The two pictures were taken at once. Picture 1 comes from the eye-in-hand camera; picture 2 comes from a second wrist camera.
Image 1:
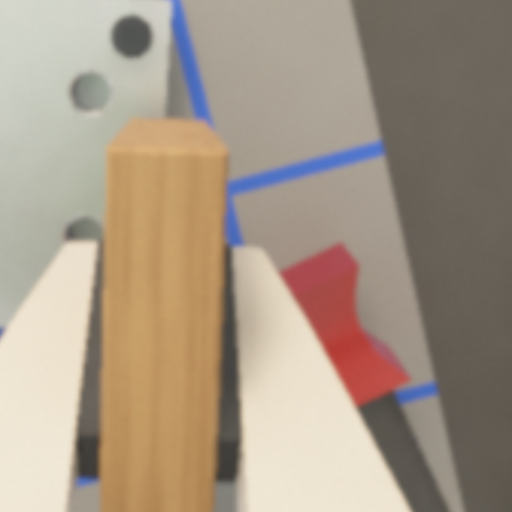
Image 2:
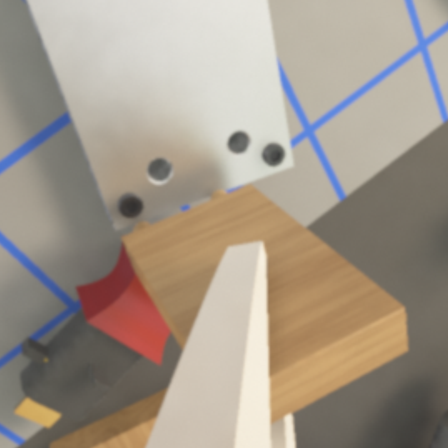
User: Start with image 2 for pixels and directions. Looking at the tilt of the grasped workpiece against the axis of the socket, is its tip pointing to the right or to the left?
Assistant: left

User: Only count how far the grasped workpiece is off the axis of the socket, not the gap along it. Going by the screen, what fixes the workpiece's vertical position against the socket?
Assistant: Bring it higher

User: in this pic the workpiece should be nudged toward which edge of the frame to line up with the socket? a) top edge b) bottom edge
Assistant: a

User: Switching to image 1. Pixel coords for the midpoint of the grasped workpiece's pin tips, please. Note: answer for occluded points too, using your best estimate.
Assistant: (165, 231)

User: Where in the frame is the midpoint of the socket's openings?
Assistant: (87, 165)

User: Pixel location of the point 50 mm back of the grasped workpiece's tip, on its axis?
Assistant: (163, 297)

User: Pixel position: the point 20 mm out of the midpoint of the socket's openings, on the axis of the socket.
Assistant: (75, 183)

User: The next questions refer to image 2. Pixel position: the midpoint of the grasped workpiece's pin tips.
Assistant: (181, 213)

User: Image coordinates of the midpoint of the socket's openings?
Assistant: (200, 156)

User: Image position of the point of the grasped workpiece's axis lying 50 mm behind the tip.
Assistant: (265, 308)

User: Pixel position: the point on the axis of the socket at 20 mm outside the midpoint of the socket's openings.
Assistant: (228, 184)

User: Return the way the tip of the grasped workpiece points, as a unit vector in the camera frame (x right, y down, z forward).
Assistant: [-0.45, -0.48, 0.75]

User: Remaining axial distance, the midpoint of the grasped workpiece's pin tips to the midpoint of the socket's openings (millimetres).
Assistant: 1 mm

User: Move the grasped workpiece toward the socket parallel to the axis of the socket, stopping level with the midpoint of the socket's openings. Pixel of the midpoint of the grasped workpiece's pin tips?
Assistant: (179, 211)

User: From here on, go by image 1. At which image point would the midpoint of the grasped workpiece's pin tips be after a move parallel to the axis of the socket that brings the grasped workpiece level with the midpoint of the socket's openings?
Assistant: (165, 230)

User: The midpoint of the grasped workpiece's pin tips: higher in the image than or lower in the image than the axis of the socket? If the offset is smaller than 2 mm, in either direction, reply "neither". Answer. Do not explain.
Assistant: lower

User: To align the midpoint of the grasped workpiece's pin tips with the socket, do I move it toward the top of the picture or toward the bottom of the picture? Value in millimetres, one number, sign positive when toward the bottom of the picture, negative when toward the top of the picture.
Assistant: -10
